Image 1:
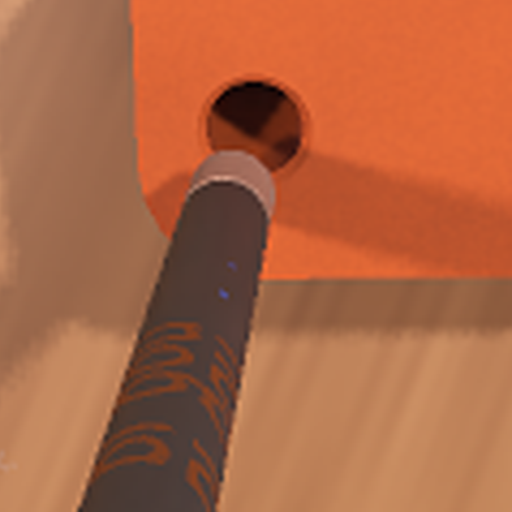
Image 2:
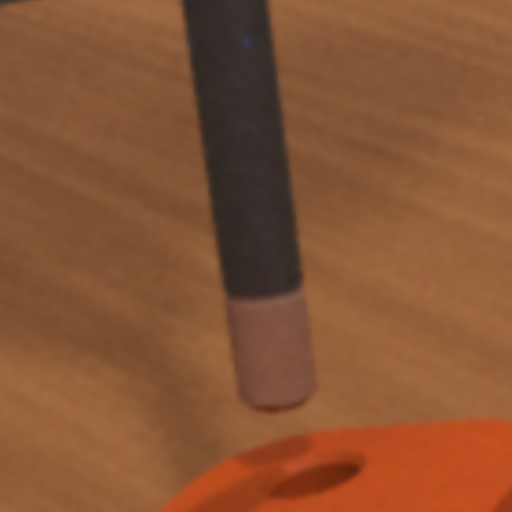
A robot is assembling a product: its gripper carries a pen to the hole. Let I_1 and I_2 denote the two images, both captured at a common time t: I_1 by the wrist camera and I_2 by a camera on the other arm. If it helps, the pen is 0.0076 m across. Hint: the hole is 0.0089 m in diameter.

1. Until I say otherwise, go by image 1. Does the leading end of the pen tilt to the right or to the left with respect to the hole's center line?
Right
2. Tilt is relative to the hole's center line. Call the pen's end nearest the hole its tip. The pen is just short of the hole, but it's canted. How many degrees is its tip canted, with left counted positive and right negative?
-4°
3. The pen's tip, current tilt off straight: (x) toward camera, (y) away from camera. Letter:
y
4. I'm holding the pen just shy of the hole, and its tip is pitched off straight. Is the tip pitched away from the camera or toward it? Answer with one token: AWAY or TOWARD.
AWAY
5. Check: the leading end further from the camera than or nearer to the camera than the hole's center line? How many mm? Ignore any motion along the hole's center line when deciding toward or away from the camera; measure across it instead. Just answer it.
Further, 2.7 mm
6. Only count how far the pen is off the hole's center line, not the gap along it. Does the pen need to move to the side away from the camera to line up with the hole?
No
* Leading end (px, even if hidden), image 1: (233, 190)
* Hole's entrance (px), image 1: (254, 132)
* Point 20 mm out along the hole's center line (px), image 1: (257, 221)
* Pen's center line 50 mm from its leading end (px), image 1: (185, 371)
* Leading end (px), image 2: (279, 402)
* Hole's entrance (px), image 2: (313, 474)
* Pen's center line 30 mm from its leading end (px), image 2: (237, 94)
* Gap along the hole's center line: 7.0 mm
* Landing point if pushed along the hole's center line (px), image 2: (299, 466)
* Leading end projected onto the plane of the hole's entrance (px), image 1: (232, 160)
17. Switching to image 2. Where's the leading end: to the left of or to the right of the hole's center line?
Left
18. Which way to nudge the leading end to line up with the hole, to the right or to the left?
Right
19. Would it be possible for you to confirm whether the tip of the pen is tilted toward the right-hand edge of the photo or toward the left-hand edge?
It is tilted toward the left-hand edge.
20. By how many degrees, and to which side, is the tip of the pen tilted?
9° to the left
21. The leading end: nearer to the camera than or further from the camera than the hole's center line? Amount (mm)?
Further, 3.2 mm
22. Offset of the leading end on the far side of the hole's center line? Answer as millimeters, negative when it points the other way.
3.2
